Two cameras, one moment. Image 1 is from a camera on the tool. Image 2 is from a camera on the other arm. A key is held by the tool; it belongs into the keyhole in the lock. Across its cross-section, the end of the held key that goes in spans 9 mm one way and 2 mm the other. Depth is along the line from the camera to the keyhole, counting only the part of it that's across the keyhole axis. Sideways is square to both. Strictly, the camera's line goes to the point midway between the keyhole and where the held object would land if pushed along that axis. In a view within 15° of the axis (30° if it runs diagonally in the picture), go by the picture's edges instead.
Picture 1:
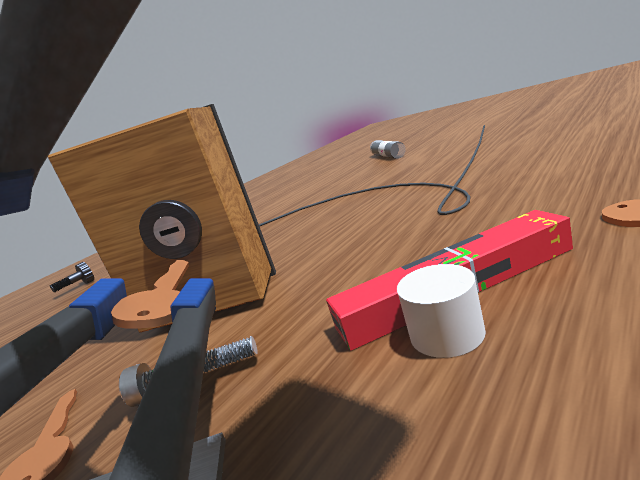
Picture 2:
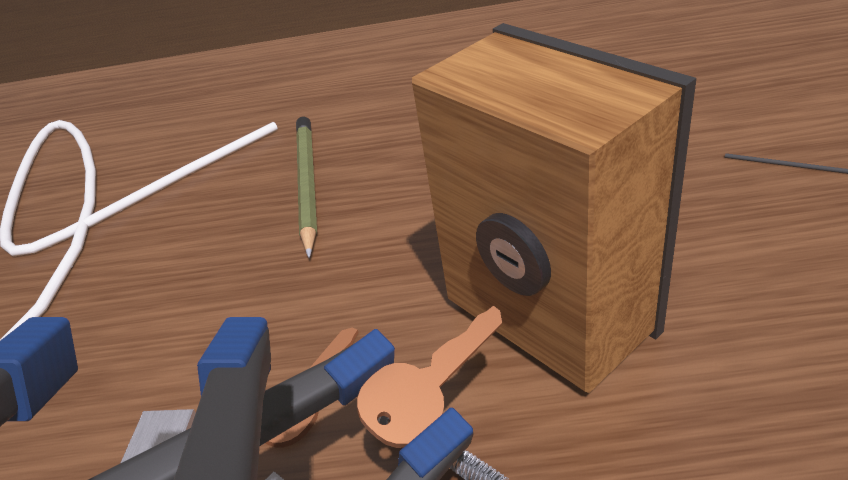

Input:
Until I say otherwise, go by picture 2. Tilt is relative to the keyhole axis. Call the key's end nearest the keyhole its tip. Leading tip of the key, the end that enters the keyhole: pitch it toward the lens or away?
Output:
Toward the lens
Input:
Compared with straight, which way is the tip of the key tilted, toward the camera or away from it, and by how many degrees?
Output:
Away from the camera, 4°
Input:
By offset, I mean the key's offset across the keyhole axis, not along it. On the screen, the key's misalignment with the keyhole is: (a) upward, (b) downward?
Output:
(b) downward
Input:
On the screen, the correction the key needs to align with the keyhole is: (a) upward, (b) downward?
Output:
(a) upward
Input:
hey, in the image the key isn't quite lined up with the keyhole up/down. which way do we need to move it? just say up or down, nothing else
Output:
up
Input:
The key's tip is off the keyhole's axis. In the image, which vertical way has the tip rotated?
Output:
Up
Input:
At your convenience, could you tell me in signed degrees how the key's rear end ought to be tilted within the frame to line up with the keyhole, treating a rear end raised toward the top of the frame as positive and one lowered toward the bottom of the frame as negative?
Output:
+5°
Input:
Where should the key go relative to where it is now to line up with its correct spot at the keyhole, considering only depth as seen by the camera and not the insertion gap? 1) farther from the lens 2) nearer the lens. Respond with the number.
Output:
2
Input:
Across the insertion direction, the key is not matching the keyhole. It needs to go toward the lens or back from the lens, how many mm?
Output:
Toward the lens, 8.4 mm.
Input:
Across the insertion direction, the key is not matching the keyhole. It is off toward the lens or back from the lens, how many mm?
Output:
Back from the lens, 8.4 mm.
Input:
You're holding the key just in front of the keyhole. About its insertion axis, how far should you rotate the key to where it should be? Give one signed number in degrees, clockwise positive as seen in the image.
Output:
-17°
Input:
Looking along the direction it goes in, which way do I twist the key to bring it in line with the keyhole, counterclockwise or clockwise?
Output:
Twist it 17° counterclockwise.
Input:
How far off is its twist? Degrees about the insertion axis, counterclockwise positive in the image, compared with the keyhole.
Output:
-17
